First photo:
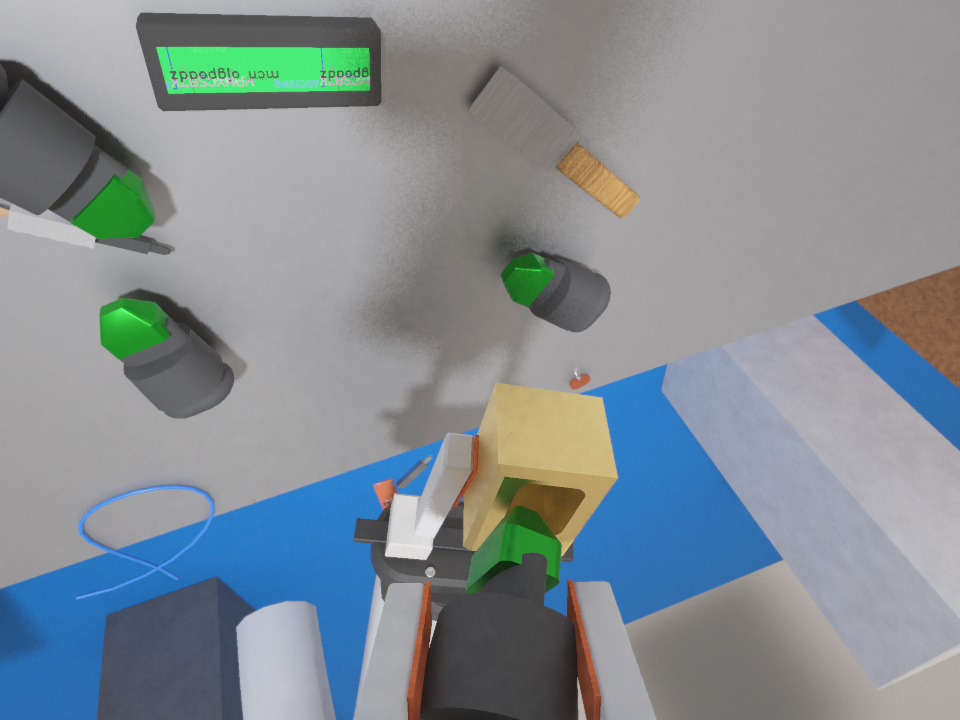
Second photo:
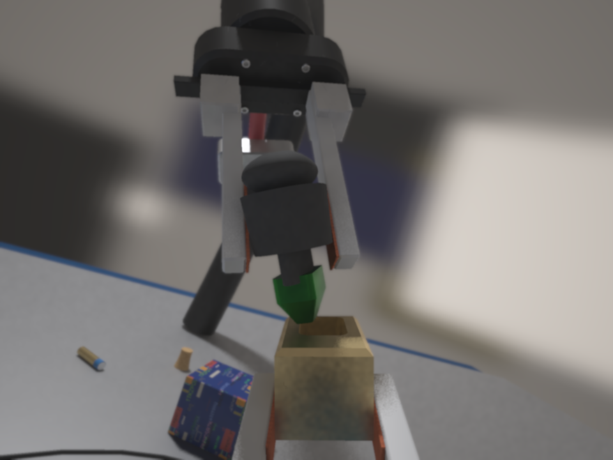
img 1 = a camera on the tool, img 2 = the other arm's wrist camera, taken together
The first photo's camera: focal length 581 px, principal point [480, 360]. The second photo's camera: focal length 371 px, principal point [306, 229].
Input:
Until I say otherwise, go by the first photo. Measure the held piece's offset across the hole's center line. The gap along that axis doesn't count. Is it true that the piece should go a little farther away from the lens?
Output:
Yes
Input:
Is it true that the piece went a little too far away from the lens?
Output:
No
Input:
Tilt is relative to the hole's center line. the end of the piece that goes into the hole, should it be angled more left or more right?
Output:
left
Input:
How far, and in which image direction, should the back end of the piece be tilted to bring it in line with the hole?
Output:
9° to the right
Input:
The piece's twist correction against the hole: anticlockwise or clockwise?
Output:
The twist correction is anticlockwise.
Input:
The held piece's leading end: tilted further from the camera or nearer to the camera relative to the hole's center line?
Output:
Further
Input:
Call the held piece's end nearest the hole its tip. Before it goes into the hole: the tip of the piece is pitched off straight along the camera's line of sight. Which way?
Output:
Away from the lens
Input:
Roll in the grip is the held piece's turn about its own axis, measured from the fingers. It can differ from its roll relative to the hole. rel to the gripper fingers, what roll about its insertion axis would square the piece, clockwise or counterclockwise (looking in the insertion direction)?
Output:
counterclockwise
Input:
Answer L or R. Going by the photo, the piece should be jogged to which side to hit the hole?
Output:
R
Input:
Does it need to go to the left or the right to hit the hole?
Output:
right
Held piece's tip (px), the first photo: [519, 516]
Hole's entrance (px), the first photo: [541, 511]
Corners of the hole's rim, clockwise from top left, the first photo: [521, 482], [589, 490], [558, 537], [497, 531]
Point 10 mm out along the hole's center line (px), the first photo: [543, 542]
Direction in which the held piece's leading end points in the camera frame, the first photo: [0.16, -0.69, 0.71]
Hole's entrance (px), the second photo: [322, 325]
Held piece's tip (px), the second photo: [307, 319]
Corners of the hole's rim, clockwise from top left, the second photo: [300, 316], [343, 316], [348, 335], [298, 335]
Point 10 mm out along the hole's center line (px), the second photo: [322, 303]
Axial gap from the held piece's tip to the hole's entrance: 2.5 mm
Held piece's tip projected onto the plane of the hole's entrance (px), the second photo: [307, 325]
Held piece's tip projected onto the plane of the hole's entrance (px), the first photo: [519, 509]
